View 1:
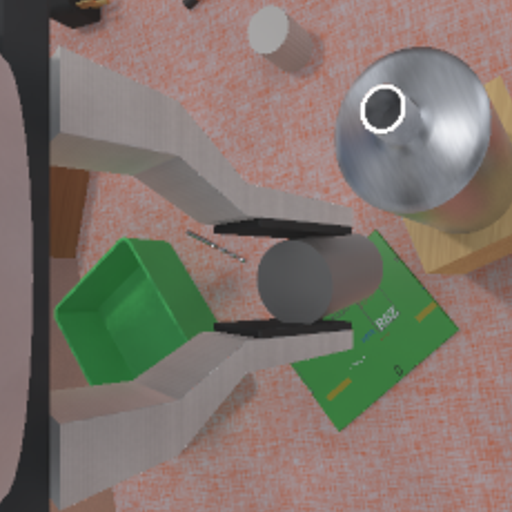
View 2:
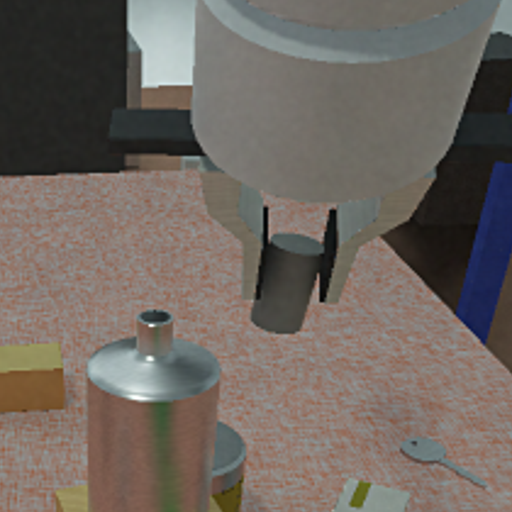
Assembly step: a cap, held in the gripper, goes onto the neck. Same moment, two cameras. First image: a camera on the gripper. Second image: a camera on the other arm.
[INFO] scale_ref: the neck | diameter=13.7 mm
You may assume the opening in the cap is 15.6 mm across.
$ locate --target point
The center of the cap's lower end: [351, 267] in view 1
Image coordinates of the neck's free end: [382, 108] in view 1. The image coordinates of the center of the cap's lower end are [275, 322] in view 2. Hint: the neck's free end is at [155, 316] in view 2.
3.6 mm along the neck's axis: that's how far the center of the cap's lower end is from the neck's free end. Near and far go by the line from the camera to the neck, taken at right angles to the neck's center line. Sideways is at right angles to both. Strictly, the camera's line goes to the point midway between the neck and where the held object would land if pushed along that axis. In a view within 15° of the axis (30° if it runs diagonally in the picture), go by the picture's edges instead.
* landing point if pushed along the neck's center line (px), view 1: [357, 267]
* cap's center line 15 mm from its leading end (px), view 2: [286, 282]
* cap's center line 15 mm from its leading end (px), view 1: [325, 274]
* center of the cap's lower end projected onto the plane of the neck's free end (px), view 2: [274, 331]
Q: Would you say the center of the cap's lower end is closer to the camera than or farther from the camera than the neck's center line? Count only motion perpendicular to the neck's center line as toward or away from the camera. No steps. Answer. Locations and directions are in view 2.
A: closer
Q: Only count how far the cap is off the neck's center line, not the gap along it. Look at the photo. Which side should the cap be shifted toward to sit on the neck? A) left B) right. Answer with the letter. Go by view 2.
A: A
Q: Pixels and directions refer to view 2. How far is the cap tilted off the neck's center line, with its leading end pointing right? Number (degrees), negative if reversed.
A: -8
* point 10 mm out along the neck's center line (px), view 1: [367, 95]
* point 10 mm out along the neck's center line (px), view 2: [156, 291]
